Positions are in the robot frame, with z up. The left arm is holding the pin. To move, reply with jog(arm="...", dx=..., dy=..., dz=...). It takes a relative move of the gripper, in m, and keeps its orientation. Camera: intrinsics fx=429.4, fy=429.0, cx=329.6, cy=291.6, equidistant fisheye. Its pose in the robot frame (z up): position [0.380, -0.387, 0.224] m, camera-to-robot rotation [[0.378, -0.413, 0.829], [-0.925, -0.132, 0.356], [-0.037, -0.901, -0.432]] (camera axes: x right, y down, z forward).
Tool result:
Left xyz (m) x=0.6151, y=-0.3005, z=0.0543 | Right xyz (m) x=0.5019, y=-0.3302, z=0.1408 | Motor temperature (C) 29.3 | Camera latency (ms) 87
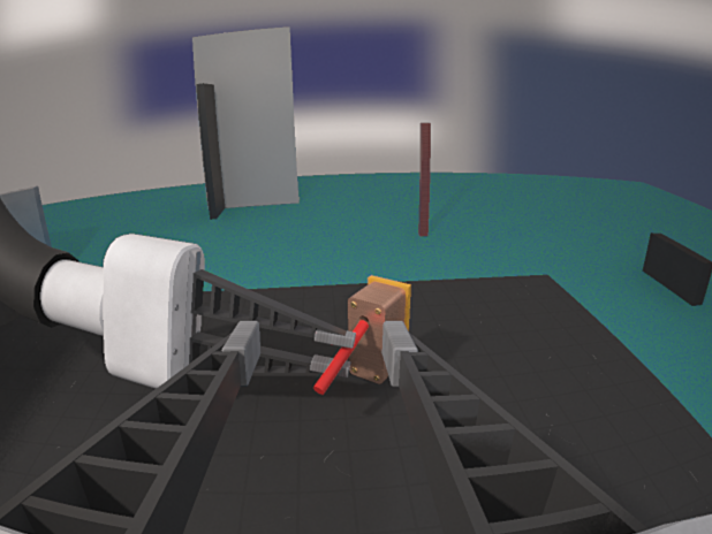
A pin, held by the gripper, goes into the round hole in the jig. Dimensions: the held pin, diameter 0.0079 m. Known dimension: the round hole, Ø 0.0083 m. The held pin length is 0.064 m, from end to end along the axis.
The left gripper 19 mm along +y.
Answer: jog(arm="left", dx=0.0000, dy=0.0190, dz=0.0000)
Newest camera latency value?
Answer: 87 ms
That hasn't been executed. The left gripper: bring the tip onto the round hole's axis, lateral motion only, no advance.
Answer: jog(arm="left", dx=0.0004, dy=0.0018, dz=0.0006)
